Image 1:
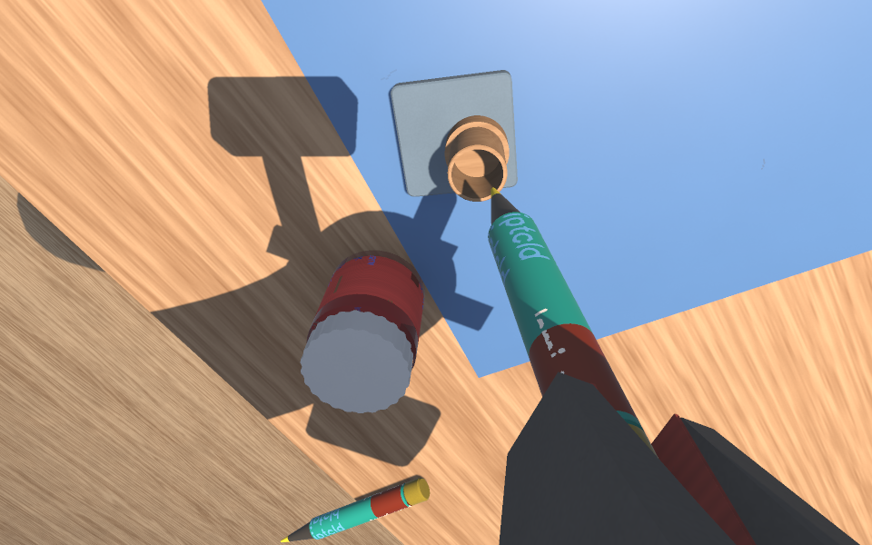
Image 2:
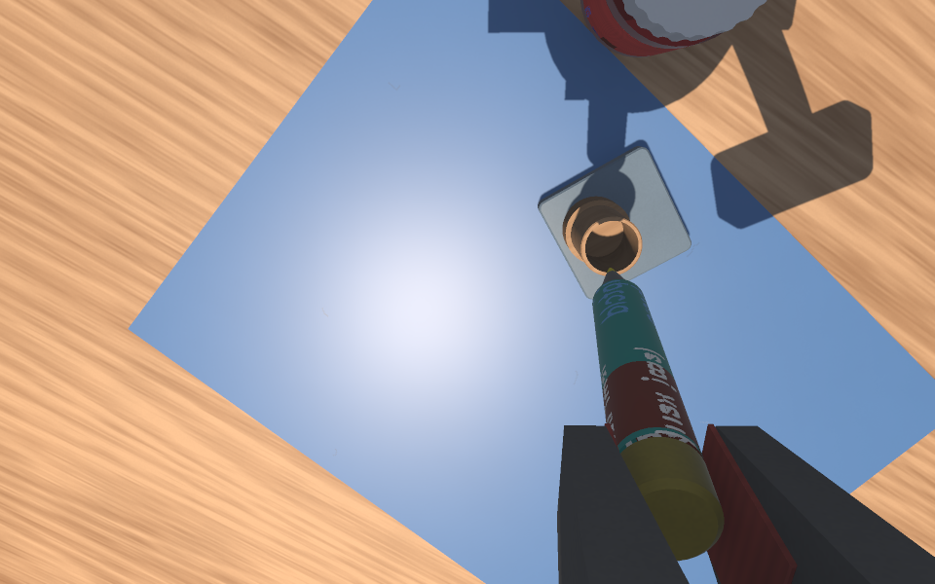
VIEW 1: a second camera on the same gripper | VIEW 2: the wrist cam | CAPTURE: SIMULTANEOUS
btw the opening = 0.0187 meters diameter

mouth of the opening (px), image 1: [477, 174]
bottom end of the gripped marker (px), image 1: [493, 189]
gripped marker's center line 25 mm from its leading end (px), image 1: [508, 224]
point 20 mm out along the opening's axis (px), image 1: [477, 196]
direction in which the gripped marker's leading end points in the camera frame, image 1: [-0.09, -0.54, 0.84]
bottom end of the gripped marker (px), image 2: [610, 269]
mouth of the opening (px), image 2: [611, 247]
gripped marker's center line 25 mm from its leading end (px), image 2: [616, 295]
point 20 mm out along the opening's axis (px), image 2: [625, 262]
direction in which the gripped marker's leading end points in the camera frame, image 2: [0.16, -0.33, 0.93]
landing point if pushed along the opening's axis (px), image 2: [599, 256]
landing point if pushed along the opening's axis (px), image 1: [491, 171]

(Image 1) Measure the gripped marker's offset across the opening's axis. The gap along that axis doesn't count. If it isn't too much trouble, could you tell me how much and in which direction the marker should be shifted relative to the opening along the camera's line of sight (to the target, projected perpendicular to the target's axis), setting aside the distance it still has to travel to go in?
0.9 mm away from the camera

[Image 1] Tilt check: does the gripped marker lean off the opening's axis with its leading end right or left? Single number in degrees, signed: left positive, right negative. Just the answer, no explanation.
8.1

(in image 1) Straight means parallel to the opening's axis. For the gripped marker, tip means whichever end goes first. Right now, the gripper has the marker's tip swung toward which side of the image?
Left

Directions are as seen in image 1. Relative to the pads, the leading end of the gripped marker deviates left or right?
left

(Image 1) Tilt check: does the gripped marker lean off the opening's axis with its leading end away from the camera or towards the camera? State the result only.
towards

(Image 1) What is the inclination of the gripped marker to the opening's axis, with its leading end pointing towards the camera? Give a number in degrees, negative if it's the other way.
2.7
